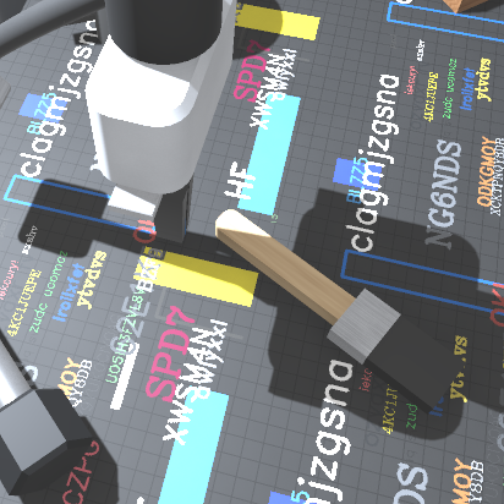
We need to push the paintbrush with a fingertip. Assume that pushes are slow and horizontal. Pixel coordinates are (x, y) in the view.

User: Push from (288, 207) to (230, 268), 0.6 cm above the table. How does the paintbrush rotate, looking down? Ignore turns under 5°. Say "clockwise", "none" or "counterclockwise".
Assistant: counterclockwise
